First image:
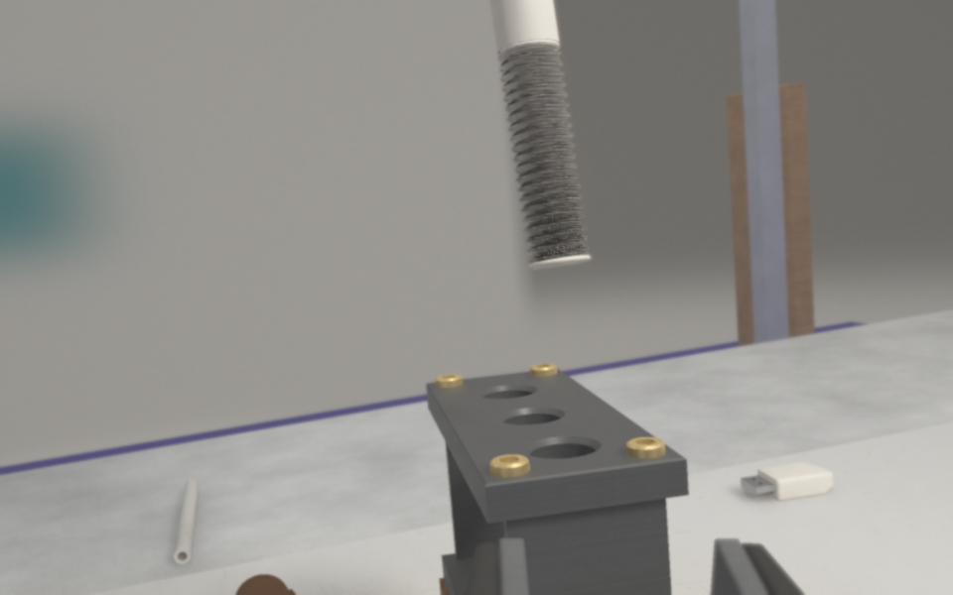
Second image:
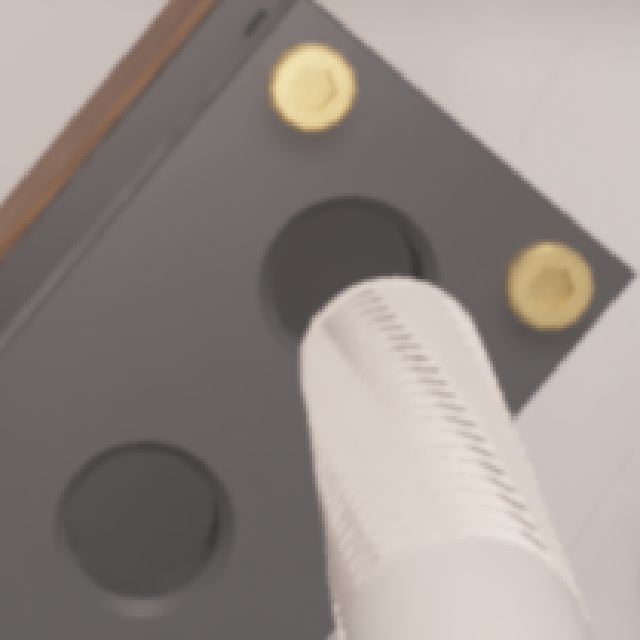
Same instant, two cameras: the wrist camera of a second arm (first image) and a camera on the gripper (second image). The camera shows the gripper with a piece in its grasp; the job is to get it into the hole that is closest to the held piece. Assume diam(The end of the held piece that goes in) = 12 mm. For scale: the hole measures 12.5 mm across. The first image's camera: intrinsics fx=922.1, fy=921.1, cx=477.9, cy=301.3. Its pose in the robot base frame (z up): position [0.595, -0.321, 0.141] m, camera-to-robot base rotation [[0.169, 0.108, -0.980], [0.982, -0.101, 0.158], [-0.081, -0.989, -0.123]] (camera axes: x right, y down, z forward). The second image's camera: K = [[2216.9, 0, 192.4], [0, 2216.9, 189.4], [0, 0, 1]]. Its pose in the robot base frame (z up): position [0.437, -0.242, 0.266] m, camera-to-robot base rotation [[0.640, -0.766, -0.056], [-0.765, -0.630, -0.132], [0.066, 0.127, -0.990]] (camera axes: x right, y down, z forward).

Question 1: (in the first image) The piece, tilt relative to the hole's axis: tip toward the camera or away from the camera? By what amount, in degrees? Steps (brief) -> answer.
If it were straight, the piece would be seen about 85° from end-on
It's seen about 93° from end-on
Its back end leans 93 - 85 = 8° away from the camera, so its tip points toward the camera
Answer: toward, 8°
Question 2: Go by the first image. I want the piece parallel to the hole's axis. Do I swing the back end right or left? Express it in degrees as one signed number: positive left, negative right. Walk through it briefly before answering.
Tip at (560, 264)
30 mm back along its center line: (536, 105)
If it were straight, that would be at (548, 100)
The difference has a component of 12.1 px left
At about 5.46 px/mm, that's 12.1 / 5.46 = 2.2 mm
Its back end leans asin(2.2 / 30) = 4° that way, so its tip points right
Answer: -4
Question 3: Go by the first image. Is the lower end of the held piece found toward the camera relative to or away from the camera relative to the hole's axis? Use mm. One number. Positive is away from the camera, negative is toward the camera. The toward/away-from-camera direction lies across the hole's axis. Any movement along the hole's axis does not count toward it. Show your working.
The first image: tip at (560, 264), hole at (562, 447)
The second image: tip at (391, 360), hole at (349, 286)
Let g be the gap along the axis, d the offset away from the first image's camera, and s the offset to the right in the first image
s ≈ 2.0 mm
In the first image it looks 33.4 mm out along the axis: 0.96 g + 0.28 d = 33.4
In the second image it looks -0.9 mm across the axis (right is positive): -1.0 d + 0.04 s = -0.9
Solving: g = 34.5 mm, d = 1.0 mm
Answer: 1.0
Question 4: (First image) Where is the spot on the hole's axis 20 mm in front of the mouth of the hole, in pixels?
(554, 343)
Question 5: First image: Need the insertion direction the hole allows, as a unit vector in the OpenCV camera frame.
[0.08, 0.99, 0.12]
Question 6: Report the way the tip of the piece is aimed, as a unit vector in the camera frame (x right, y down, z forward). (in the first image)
[0.14, 0.99, -0.02]
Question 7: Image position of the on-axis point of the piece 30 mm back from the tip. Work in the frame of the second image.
(441, 555)
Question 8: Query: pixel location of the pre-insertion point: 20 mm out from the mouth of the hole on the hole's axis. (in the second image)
(387, 334)
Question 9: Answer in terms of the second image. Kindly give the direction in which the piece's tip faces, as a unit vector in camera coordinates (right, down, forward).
[0.00, -0.26, 0.96]
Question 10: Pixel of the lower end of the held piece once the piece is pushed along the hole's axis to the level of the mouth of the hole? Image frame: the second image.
(325, 273)
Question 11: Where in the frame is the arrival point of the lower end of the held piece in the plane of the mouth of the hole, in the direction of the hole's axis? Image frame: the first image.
(572, 445)
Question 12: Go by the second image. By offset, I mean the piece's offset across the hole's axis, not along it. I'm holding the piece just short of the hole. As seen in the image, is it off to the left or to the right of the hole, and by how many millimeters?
To the left, 2.0 mm
